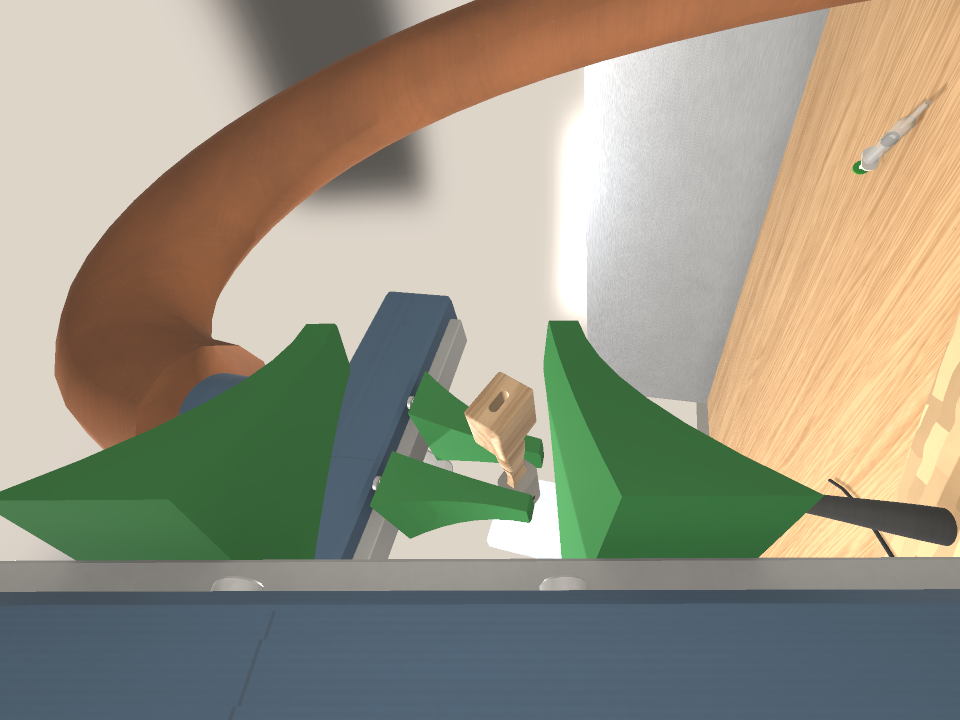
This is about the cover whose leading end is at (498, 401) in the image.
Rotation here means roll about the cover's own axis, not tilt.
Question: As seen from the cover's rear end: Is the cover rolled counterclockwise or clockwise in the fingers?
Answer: counterclockwise

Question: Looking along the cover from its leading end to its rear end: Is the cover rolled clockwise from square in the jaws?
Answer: yes
